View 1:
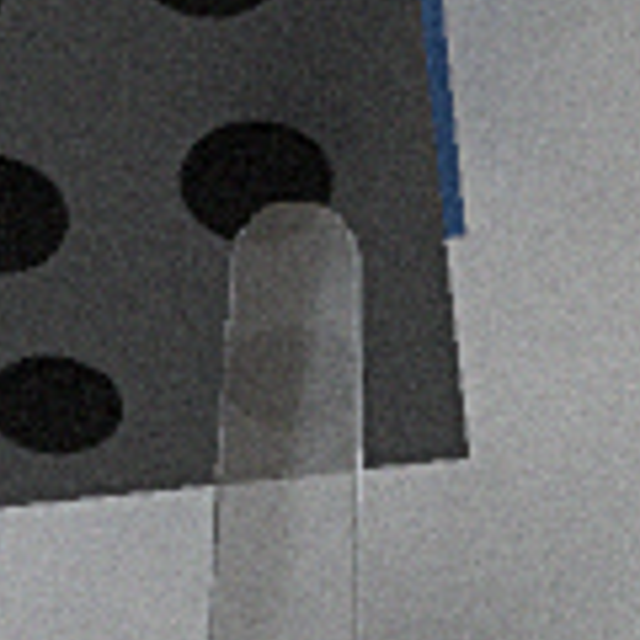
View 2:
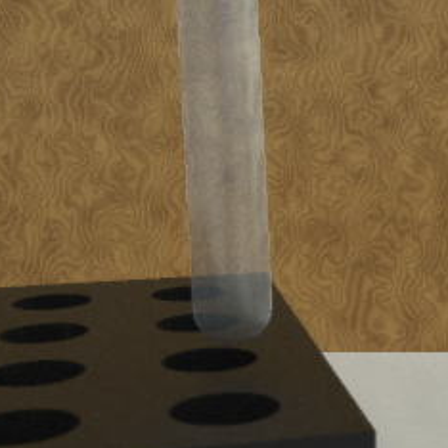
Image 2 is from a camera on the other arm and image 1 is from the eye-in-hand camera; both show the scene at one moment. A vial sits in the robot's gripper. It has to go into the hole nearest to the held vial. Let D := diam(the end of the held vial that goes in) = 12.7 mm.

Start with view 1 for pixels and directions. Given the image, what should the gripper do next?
Move the vial 4.2 mm left and 2.9 mm to the near side. Then guide it straight in.
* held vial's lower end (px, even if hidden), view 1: (297, 225)
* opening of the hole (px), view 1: (256, 183)
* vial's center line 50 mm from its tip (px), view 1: (284, 613)
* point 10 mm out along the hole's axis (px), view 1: (255, 245)
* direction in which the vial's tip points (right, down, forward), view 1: [0.03, -0.69, 0.72]
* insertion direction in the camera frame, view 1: [0.00, -0.68, 0.73]
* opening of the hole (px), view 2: (210, 359)
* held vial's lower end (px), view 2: (234, 343)
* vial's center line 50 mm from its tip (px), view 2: (218, 36)
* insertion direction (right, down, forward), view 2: [0.01, 1.00, 0.04]
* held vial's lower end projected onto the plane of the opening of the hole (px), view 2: (234, 363)
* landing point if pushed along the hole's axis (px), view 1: (297, 206)

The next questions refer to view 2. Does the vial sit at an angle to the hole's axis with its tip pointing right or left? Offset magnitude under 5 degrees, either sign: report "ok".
ok

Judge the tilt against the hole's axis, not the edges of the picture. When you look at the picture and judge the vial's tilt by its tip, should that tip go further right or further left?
The tip should go further left.

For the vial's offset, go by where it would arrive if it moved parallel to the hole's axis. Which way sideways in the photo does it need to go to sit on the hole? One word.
left

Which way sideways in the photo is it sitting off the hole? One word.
right
